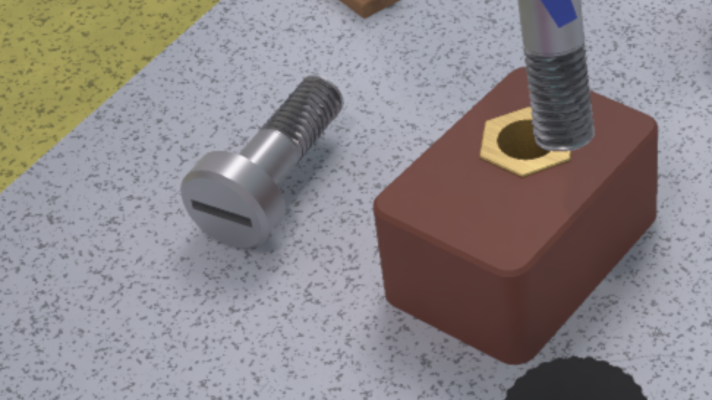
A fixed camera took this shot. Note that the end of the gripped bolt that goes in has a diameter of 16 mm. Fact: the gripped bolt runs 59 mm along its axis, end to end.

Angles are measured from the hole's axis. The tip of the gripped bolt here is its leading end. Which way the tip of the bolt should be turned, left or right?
It should be turned to the left.

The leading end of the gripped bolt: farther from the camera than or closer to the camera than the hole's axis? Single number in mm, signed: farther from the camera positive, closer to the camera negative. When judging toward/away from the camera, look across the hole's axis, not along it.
-40

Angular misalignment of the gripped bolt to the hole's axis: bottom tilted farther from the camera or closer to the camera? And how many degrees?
Closer, 12°

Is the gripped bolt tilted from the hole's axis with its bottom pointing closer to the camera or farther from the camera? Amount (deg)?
Closer, 12°
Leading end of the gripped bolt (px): [564, 137]
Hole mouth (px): [527, 139]
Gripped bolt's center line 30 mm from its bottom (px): [553, 34]
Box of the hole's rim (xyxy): [496, 119, 557, 160]
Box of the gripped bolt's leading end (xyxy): [536, 122, 592, 151]
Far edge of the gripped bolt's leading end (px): [564, 123]
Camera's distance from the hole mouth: 49.2 cm
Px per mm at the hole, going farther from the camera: 2.3
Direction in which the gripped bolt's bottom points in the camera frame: [0.08, 0.87, 0.48]

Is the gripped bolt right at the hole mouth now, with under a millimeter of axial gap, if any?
No
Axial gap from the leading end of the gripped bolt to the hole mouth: 37 mm
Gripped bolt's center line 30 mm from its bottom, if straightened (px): [561, 47]
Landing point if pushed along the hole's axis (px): [568, 237]
